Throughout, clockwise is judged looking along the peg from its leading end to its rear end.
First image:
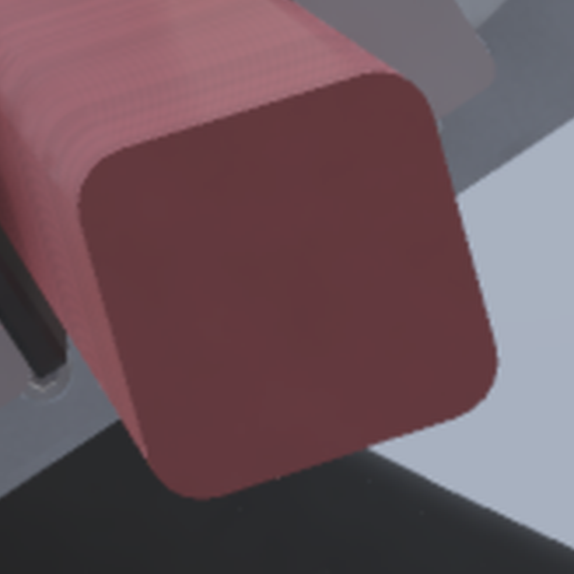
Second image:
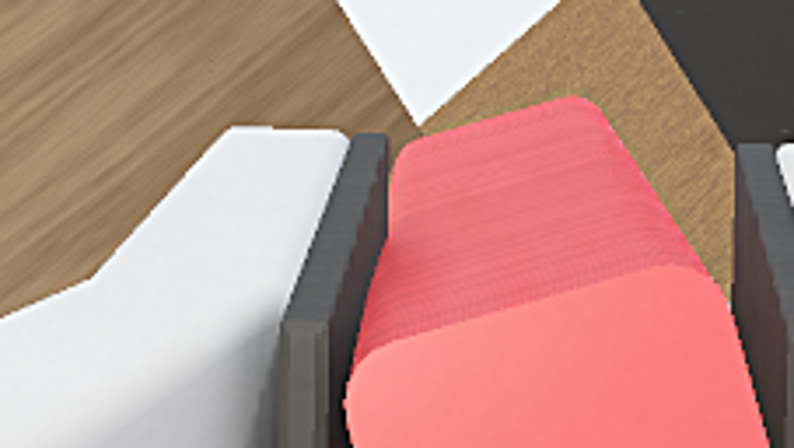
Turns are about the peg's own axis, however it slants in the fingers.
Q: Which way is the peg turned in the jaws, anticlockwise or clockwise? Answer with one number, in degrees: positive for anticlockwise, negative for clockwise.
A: -17.0

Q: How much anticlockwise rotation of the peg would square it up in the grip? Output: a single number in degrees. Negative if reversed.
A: 17.0
